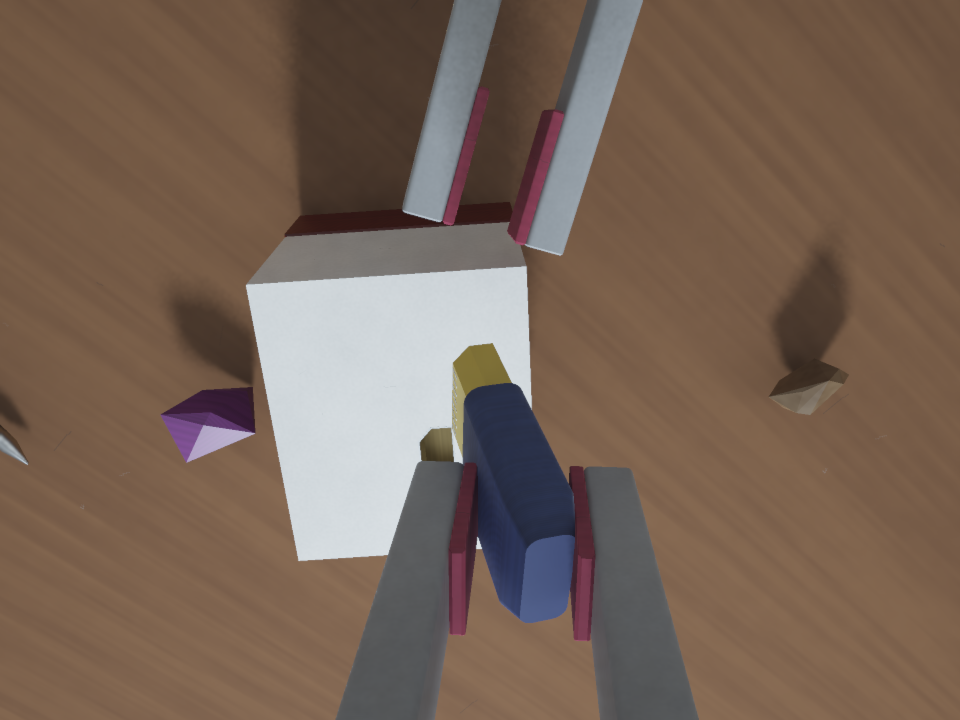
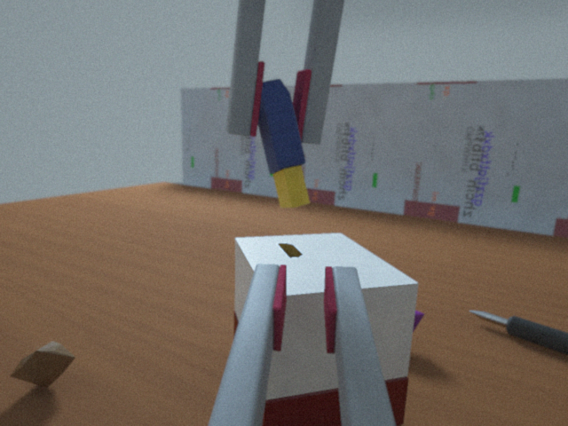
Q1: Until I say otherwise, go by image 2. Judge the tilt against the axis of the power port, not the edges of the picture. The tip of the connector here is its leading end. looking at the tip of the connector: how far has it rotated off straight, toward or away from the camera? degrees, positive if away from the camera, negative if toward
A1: -8°

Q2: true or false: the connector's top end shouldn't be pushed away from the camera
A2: true

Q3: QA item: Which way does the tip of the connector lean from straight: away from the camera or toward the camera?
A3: The tip leans 8° toward the camera.

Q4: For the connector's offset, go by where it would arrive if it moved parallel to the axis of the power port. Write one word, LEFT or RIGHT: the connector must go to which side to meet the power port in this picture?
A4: LEFT

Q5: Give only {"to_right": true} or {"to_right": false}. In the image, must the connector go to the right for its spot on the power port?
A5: {"to_right": false}

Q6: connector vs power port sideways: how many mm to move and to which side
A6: 1 mm, left

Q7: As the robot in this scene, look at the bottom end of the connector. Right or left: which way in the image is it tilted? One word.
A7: right

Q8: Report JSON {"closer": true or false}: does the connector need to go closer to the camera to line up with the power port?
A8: {"closer": false}

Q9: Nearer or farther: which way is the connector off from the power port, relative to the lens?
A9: Nearer

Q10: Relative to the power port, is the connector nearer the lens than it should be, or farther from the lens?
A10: Nearer
